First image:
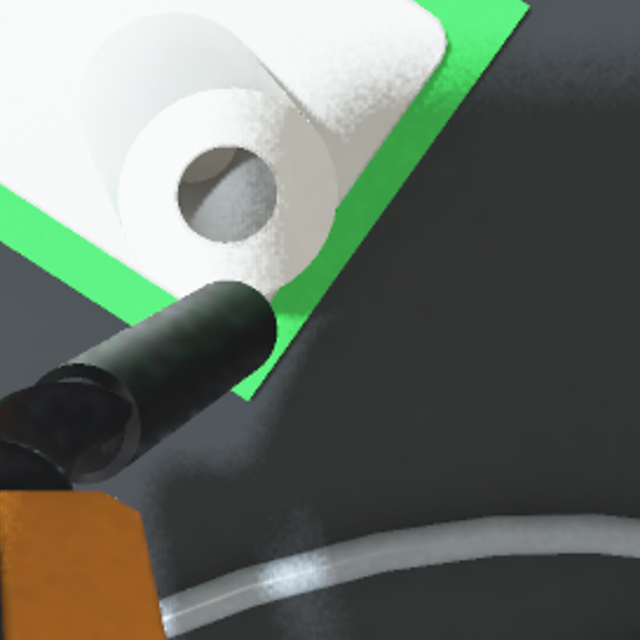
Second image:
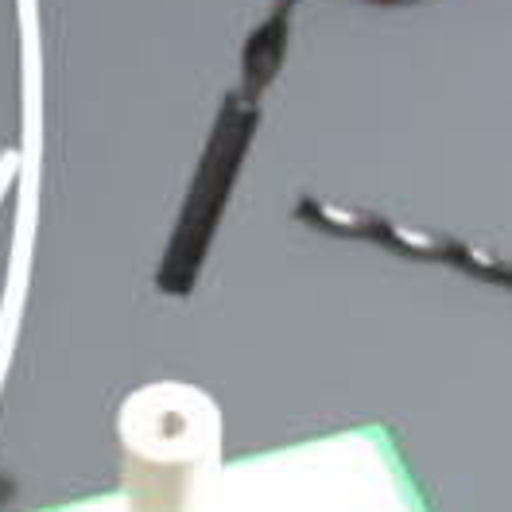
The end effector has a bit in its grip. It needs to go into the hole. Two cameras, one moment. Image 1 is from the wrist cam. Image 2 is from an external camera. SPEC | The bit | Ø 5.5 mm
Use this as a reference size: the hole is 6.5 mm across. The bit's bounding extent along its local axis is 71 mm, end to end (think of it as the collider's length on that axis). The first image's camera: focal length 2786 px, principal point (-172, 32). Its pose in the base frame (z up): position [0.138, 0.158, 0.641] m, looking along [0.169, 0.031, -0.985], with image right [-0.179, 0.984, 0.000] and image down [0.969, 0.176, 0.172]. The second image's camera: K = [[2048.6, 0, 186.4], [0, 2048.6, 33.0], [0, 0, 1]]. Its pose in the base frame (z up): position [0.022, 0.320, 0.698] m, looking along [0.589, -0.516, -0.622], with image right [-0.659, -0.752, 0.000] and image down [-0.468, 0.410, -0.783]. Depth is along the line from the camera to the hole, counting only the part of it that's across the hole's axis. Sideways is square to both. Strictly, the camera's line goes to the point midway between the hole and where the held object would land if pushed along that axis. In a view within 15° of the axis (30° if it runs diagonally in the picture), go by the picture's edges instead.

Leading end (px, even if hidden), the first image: (230, 327)
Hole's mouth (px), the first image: (227, 195)
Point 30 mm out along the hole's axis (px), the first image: (306, 323)
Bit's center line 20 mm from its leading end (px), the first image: (143, 383)
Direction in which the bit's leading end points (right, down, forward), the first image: [0.35, -0.04, 0.94]
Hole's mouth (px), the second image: (169, 422)
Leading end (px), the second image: (172, 287)
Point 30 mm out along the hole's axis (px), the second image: (167, 277)
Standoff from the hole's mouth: 24.4 mm
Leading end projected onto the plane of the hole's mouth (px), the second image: (173, 403)
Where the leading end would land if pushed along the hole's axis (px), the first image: (177, 223)
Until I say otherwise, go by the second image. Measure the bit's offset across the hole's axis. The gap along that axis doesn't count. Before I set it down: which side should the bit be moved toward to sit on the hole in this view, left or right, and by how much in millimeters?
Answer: Left, 0.6 millimeters
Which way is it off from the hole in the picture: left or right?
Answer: Right
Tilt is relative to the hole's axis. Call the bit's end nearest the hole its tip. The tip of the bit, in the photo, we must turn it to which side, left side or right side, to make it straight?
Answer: right
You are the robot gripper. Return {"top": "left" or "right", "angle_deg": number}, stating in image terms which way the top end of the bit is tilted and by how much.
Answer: {"top": "right", "angle_deg": 18}
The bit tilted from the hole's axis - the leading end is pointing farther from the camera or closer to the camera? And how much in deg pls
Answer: 12° closer
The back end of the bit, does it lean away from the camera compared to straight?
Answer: Yes
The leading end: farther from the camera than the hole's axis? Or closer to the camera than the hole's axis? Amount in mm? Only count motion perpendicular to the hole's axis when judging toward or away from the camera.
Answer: 3.7 mm farther
